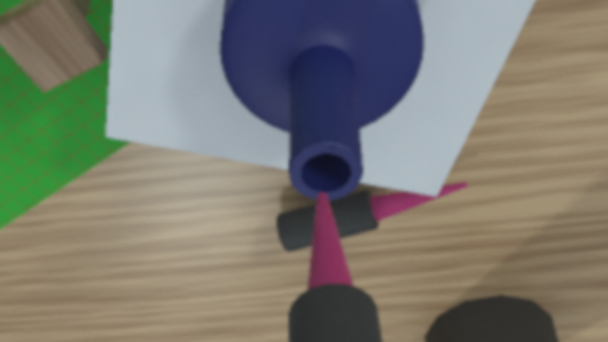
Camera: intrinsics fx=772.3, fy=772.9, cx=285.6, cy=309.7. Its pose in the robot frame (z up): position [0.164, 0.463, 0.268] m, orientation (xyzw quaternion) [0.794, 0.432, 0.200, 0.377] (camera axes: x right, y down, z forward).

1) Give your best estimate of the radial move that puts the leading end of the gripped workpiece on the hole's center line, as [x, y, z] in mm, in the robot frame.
[-0.2, 1.4, 0.0]

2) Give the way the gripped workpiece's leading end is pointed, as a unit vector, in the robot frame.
[0.09, -0.09, -0.99]

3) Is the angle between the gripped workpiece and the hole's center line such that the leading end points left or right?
left

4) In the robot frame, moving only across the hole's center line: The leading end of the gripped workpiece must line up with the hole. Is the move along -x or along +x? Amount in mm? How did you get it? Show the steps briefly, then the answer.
Move right ≈ 1.1 mm, along [0.49, 0.87, 0.00]
Move farther from the camera ≈ -0.9 mm, along [0.87, -0.49, 0.00]
x: 1.1 × 0.49 + -0.9 × 0.87 = -0.2 mm
So: 0.2 mm -x

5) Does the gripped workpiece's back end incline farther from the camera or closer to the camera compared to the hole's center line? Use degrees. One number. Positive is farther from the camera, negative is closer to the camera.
-7

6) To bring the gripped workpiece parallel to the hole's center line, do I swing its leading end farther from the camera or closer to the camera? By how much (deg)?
7° closer

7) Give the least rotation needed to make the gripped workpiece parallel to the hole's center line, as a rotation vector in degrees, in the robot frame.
[5, 5, 0]

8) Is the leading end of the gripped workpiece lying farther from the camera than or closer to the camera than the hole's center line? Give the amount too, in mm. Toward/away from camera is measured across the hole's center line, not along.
0.9 mm farther

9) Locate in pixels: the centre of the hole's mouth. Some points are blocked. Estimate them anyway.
(325, 173)

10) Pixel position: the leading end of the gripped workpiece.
(322, 196)

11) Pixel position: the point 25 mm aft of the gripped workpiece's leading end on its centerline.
(327, 260)

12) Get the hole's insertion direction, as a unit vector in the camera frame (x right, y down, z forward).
[0.01, -0.77, 0.64]

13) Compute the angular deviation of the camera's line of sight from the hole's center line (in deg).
41

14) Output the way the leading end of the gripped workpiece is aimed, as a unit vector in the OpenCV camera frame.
[-0.02, -0.68, 0.73]

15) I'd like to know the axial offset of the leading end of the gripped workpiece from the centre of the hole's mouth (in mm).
7.5

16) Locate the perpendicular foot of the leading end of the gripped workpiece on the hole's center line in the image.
(326, 193)

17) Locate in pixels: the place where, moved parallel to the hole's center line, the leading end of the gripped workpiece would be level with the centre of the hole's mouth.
(321, 176)

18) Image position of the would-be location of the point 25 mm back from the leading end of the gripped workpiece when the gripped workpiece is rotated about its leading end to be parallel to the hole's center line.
(324, 270)
